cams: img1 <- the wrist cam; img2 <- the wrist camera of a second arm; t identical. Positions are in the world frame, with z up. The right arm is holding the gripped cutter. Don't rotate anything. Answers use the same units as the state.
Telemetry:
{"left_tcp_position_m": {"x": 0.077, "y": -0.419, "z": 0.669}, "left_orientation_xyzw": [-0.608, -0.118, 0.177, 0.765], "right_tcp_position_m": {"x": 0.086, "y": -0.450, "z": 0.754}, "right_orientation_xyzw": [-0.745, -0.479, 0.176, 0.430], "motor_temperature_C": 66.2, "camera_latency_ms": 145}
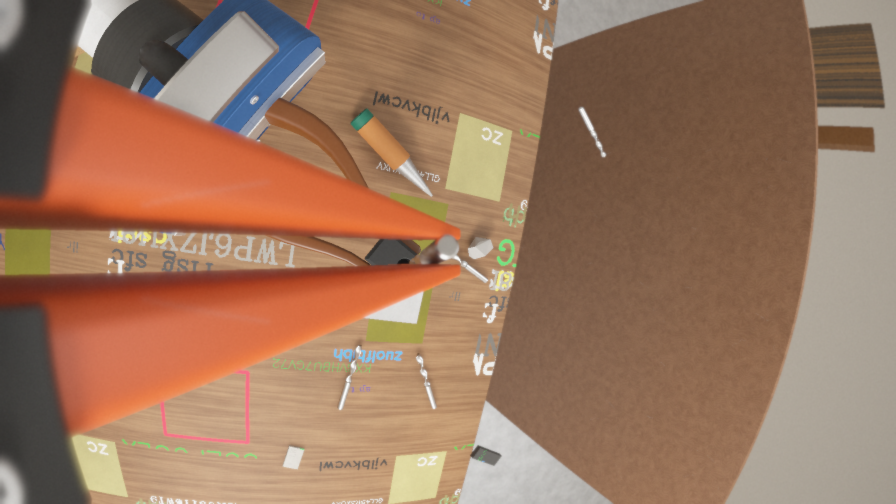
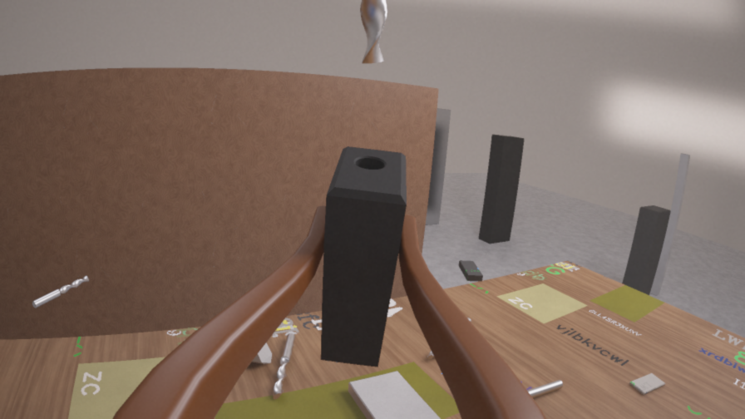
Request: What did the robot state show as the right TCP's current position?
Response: {"x": 0.086, "y": -0.450, "z": 0.754}
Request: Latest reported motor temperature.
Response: 66.2 C
